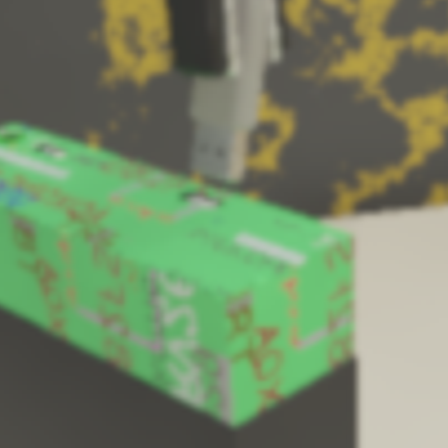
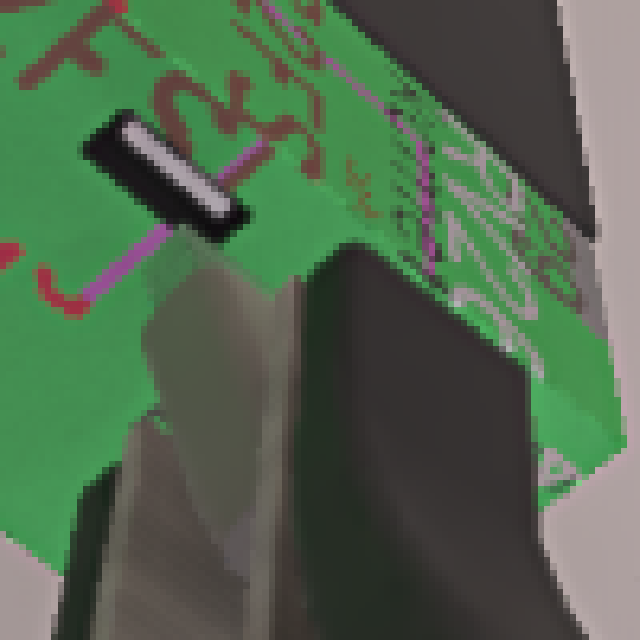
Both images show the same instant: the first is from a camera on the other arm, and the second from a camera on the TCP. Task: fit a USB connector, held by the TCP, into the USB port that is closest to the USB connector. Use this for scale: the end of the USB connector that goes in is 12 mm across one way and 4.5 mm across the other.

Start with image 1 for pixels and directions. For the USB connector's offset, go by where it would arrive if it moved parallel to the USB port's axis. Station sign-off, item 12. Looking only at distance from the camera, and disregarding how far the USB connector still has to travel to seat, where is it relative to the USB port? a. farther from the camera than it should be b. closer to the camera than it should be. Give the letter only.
b

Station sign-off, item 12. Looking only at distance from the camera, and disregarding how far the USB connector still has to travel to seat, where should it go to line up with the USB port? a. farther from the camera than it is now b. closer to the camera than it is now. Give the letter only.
a

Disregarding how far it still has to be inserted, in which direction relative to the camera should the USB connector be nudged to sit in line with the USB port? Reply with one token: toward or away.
away

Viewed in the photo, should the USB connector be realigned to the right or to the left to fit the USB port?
Left

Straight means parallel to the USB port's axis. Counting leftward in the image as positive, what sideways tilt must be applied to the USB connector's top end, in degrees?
11.4°

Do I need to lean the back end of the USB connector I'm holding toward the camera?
Yes.
